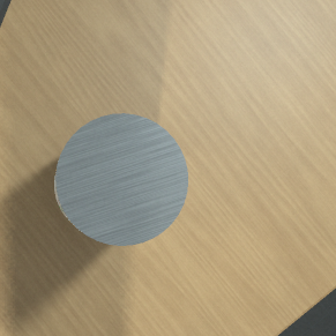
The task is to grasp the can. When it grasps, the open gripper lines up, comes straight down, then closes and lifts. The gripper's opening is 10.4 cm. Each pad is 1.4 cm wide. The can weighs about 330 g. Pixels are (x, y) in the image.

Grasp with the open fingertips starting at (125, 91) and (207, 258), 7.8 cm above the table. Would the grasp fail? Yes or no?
Yes
